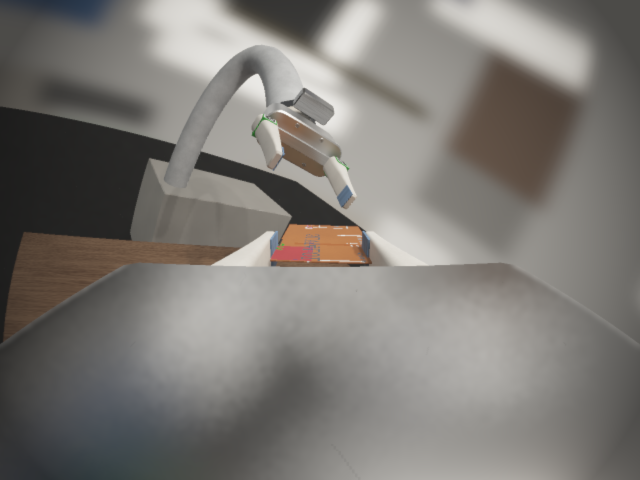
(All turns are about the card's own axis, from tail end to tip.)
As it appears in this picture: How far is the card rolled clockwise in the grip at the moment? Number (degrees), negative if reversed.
2
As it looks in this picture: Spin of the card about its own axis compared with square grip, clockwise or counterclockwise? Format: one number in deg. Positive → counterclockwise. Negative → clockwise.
-2
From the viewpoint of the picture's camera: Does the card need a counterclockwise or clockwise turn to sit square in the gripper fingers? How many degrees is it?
Counterclockwise, 2°
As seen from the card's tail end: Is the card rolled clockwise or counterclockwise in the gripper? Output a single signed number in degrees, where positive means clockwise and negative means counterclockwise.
2
